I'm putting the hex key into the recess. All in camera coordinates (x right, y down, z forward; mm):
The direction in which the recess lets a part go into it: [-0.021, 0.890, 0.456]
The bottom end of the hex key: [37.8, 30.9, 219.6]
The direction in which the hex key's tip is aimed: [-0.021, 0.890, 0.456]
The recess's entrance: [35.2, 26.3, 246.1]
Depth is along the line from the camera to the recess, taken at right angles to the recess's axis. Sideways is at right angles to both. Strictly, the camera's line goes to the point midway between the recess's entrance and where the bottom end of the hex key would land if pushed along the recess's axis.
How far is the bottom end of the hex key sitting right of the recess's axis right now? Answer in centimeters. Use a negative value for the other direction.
0.75
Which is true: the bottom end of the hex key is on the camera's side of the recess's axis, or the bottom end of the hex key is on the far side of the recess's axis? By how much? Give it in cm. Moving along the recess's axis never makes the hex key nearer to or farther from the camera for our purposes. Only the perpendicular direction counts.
Camera's side, 2.47 cm
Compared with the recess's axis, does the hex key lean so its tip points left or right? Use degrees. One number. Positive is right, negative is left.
0
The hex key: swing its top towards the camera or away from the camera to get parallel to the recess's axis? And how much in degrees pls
0°
